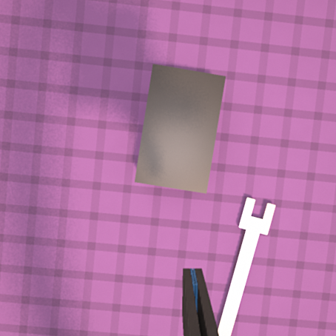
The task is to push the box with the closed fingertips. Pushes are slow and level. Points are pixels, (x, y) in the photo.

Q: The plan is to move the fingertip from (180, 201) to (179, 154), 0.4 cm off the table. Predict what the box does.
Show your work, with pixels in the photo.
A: In the photo, it goes mostly up.
The center of mass is at (179, 132).
The push's line passes through the center of mass.
Pushing up, through the center of mass, slides it with almost no turn.
Answer: It slides along with almost no turn.
